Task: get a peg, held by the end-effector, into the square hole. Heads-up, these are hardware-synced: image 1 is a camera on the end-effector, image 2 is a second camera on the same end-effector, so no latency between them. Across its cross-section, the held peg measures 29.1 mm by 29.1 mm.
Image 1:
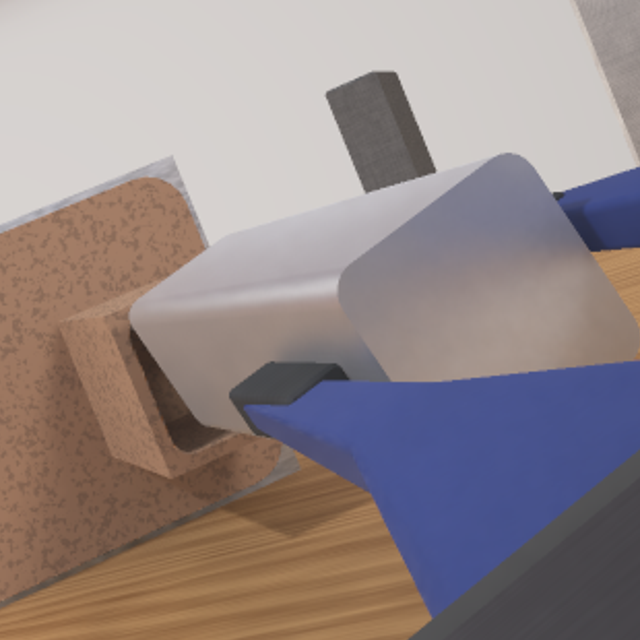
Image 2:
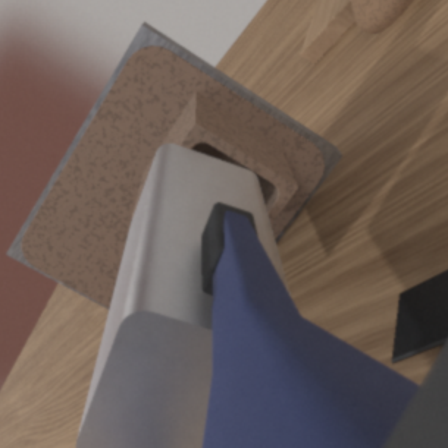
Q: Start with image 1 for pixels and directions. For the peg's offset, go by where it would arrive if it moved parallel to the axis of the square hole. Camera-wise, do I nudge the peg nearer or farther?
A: farther

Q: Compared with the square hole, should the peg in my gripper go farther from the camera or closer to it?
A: It should go farther from the camera.

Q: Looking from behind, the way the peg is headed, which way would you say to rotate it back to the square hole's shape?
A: Clockwise.

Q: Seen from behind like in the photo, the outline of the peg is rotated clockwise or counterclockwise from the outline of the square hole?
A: counterclockwise

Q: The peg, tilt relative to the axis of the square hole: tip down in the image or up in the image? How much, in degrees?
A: 0.0 deg

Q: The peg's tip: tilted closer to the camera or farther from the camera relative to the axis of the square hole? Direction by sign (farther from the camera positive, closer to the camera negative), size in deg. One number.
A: 0.0
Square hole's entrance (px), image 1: [216, 363]
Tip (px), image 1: [223, 329]
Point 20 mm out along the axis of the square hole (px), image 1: [254, 364]
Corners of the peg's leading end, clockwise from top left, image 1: [121, 311], [238, 225], [322, 347], [206, 434]
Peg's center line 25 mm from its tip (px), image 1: [275, 326]
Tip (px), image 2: [193, 204]
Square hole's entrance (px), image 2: [213, 204]
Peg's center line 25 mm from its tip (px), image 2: [193, 242]
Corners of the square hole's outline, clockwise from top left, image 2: [198, 137], [283, 190], [227, 266], [145, 218]
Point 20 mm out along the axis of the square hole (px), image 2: [215, 231]
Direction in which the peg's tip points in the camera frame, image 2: [0.00, -0.36, 0.93]
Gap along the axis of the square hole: 10.7 mm
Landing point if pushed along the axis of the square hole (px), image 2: [193, 191]
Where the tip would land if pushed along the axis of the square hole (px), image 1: [204, 330]
